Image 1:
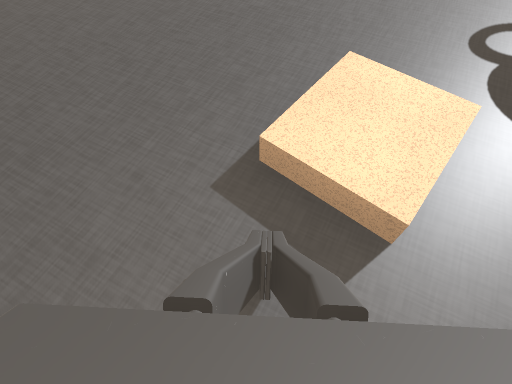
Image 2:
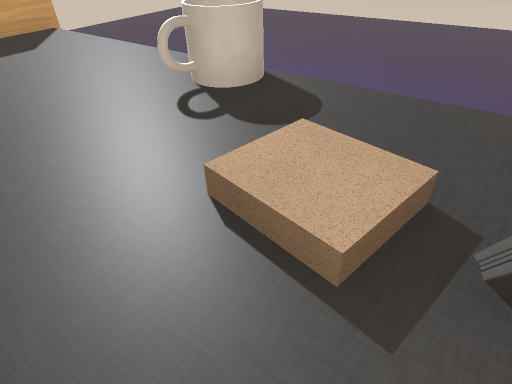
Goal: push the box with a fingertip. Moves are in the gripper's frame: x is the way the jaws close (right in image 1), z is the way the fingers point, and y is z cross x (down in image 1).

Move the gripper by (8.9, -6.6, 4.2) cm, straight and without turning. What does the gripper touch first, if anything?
The box

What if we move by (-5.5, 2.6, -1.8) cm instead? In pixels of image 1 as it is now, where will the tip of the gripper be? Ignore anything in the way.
(140, 316)

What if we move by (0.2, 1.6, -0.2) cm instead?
(268, 285)

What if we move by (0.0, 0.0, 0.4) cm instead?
(267, 248)
